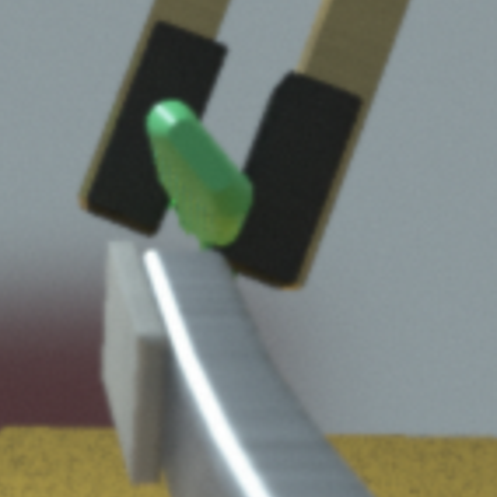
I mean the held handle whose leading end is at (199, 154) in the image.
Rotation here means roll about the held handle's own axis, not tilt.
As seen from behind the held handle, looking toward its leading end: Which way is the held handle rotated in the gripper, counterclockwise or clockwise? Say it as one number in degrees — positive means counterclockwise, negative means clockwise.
30
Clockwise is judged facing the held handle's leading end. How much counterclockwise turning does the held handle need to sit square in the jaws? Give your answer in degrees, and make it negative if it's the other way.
30
